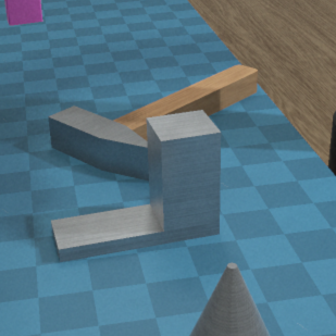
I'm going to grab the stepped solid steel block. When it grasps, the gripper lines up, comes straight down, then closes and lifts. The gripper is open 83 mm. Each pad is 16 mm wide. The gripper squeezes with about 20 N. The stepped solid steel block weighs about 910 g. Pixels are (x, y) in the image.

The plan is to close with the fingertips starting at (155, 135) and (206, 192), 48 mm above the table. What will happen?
It's held firmly, and lifts cleanly.
